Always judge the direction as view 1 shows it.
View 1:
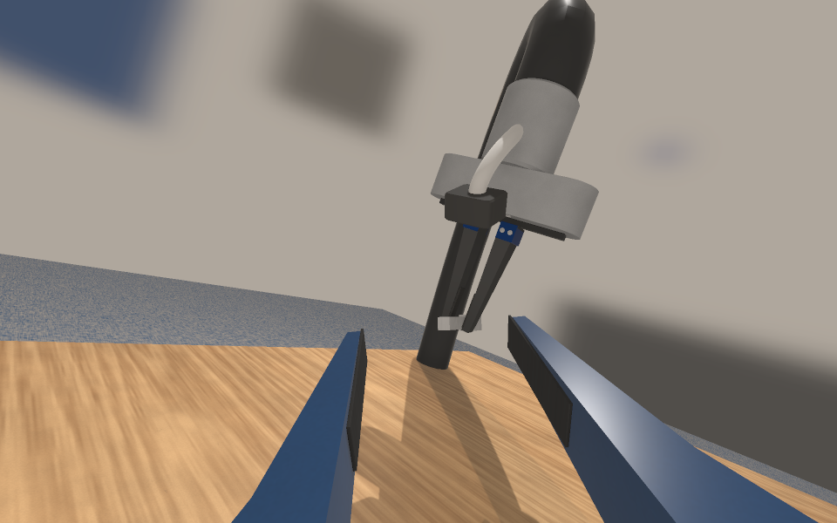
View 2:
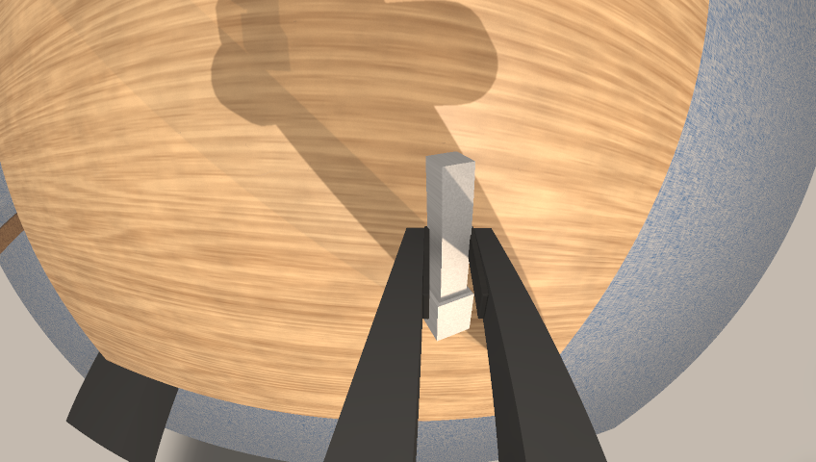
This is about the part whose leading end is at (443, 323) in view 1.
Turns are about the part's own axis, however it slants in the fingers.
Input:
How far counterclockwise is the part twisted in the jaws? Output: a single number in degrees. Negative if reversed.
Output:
25.4
